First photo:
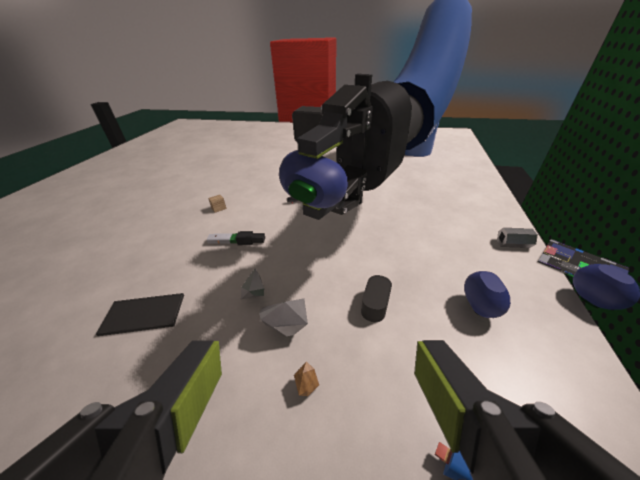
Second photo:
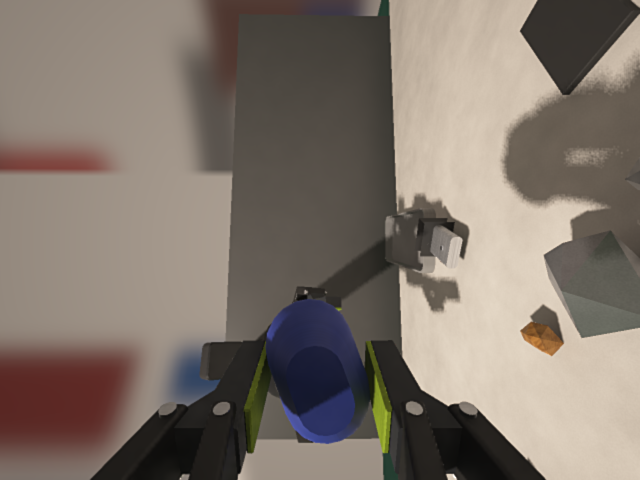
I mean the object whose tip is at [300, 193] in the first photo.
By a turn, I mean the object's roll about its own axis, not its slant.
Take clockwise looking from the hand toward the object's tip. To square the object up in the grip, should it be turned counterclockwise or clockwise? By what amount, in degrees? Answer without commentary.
20° clockwise
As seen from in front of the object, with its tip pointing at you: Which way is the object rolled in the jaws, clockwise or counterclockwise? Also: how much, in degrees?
20° clockwise
